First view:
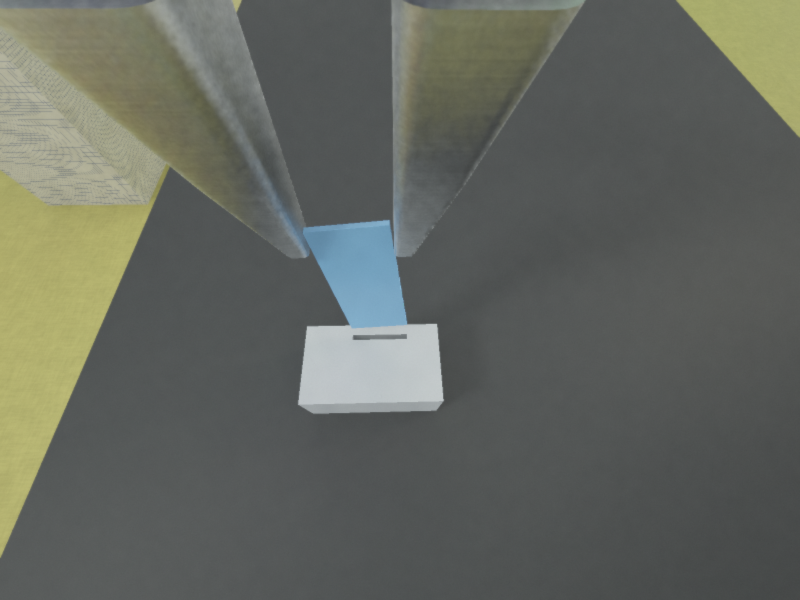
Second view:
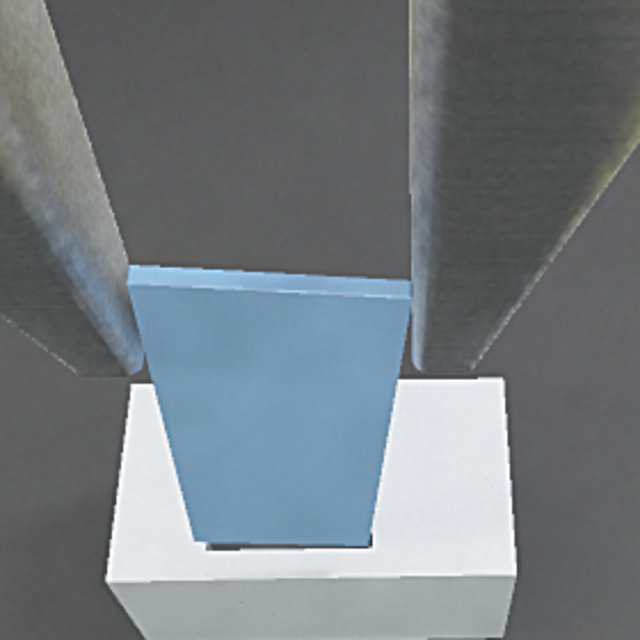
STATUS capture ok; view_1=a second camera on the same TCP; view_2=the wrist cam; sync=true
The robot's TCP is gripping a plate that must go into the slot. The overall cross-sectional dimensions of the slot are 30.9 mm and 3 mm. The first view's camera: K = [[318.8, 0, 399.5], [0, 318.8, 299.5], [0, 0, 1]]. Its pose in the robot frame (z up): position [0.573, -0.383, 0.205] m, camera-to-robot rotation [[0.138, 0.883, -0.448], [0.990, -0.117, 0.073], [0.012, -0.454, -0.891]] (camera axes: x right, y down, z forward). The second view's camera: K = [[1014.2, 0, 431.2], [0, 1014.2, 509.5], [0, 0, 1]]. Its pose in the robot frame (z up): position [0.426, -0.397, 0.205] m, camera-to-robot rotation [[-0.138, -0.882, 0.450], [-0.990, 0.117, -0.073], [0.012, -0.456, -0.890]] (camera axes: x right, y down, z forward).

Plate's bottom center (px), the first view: (379, 325)
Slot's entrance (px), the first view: (379, 337)
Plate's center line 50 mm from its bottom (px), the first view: (361, 271)
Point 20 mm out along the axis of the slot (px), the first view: (378, 323)
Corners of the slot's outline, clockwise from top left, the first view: (352, 335), (406, 334), (407, 339), (352, 340)
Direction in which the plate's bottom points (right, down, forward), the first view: [0.10, 0.51, 0.85]
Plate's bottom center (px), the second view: (282, 538)
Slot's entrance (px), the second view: (289, 542)
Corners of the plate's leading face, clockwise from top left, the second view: (195, 529), (368, 534), (368, 546), (194, 542)
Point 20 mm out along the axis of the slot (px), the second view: (276, 491)
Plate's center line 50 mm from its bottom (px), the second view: (277, 400)
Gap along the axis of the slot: 9 mm
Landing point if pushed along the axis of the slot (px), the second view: (288, 559)
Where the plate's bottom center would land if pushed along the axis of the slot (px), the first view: (380, 331)
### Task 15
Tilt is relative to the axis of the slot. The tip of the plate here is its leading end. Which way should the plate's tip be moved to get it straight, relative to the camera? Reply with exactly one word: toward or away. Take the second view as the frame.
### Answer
toward
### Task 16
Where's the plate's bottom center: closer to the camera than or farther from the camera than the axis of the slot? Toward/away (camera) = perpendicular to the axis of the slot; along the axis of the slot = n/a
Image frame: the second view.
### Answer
Closer
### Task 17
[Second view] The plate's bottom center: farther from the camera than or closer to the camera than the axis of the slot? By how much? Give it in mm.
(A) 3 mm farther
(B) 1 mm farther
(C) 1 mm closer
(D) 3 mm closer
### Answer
D
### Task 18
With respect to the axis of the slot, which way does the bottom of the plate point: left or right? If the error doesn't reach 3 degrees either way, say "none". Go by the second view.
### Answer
Left
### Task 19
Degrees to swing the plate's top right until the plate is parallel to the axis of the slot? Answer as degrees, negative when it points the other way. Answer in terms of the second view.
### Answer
-5
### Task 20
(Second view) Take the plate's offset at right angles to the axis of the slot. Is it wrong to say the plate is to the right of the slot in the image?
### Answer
Yes
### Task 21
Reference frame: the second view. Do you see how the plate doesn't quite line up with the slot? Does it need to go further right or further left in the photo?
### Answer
It needs to go further right.
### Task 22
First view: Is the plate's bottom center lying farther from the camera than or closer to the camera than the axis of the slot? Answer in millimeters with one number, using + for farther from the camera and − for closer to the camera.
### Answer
4
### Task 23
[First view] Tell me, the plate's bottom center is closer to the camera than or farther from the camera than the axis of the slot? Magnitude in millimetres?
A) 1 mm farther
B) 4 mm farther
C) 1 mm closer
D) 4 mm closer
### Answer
B
